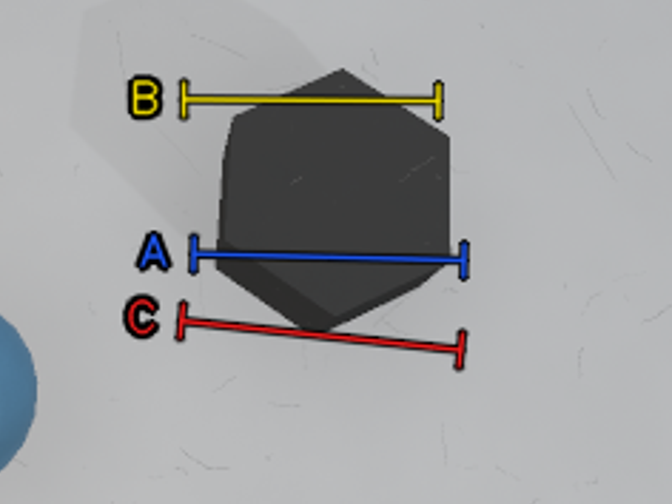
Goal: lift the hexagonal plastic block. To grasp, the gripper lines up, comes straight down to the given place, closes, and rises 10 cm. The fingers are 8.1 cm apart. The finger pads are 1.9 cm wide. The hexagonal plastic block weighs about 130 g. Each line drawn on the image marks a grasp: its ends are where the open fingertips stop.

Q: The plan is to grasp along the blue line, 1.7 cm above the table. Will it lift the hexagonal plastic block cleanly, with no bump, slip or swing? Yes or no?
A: Yes
